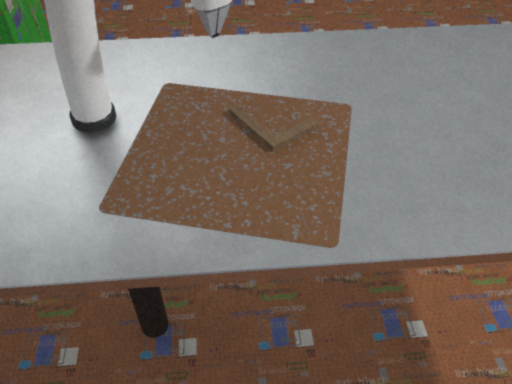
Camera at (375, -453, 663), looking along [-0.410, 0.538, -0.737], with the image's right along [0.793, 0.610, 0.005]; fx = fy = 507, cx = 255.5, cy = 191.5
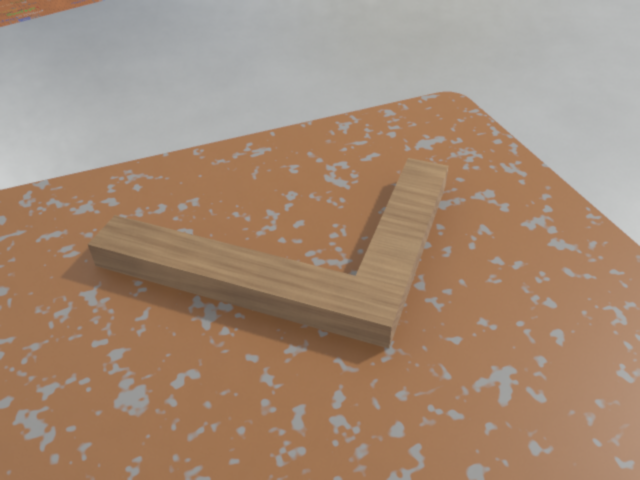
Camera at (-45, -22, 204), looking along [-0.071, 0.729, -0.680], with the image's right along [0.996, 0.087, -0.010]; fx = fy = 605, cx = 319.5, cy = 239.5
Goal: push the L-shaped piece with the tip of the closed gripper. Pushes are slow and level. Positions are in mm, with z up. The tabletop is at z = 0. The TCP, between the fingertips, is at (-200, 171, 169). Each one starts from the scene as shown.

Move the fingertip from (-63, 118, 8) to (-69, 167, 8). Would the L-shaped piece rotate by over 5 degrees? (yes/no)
no

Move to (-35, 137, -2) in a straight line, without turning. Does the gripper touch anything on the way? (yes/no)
yes

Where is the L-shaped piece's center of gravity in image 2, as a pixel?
(309, 255)

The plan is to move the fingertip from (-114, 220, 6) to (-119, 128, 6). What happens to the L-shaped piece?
It slides, and turns counterclockwise by about 35° (seen from above).

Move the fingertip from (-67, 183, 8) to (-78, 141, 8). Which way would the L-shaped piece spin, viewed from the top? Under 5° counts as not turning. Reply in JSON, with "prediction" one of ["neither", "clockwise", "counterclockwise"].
{"prediction": "neither"}

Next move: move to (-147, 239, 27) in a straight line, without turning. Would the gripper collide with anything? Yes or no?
No

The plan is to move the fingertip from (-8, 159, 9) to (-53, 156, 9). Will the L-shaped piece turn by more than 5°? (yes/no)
yes

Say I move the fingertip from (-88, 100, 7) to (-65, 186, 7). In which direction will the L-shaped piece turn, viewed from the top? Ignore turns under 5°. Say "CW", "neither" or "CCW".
neither

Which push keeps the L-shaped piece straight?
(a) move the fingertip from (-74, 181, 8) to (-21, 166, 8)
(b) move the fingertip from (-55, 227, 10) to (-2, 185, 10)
(a)

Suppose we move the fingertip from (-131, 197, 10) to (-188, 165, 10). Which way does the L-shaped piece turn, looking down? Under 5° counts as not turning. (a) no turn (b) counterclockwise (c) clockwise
b
